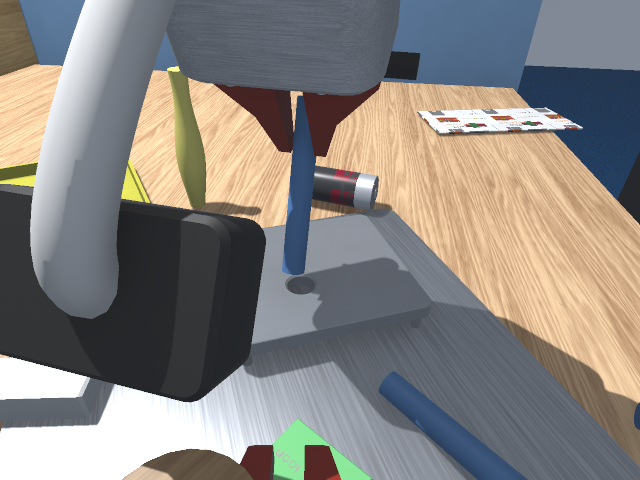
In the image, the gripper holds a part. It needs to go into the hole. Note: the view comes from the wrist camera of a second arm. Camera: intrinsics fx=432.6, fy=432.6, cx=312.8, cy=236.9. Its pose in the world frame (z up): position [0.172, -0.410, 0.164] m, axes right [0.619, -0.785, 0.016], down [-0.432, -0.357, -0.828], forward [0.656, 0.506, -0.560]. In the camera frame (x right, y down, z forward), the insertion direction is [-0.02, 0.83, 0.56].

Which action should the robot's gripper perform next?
Swing the part's tail end 6° left and 19° to the near side, pivoting on its tip. Move the part 4.0 mm right and 1.9 mm to the near side. Then push it straight in.
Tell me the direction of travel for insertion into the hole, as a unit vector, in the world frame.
[0.00, 0.00, -1.00]
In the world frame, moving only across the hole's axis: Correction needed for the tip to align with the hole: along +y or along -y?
-y
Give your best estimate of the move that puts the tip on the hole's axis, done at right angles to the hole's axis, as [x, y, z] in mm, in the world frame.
[1.1, -4.3, 0.0]
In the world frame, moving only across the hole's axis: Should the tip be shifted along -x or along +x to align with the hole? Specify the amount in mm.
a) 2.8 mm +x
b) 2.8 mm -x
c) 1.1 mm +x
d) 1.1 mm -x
c
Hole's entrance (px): (301, 283)
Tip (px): (293, 270)
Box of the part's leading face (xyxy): [282, 267, 304, 274]
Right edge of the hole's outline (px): (315, 283)
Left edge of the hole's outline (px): (287, 283)
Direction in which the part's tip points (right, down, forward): [-0.10, 0.96, 0.26]
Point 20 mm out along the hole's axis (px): (301, 252)
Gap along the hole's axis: 7.1 mm
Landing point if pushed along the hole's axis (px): (293, 281)
